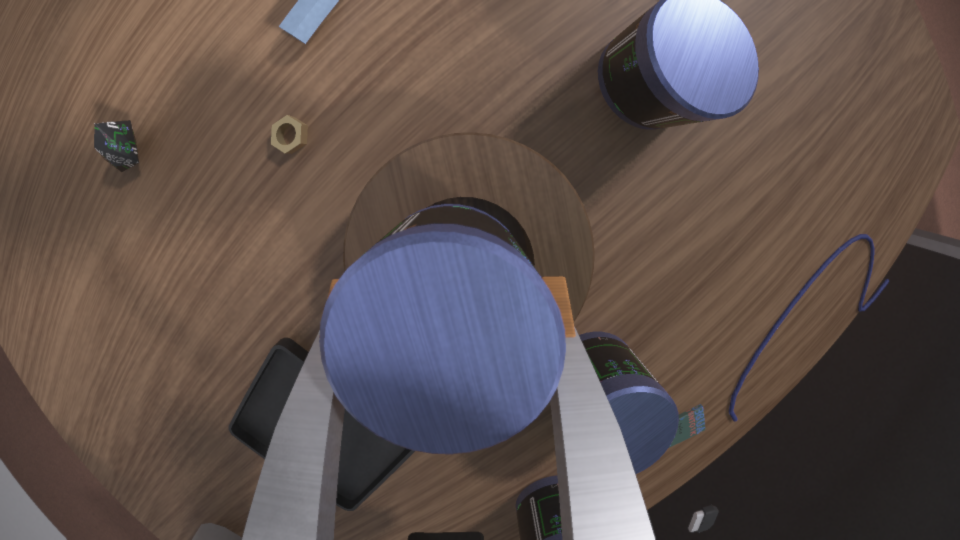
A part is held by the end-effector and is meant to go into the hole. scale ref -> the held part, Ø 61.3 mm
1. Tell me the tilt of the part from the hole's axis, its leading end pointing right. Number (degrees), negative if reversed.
-1

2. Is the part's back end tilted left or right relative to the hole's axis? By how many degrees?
right, 1°
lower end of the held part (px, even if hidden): (450, 278)
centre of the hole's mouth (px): (464, 267)
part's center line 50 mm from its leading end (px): (444, 325)
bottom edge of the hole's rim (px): (464, 333)
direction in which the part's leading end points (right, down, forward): [-0.04, -0.25, 0.97]
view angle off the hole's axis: 14°
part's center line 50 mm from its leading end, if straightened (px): (443, 324)
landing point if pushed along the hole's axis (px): (452, 266)
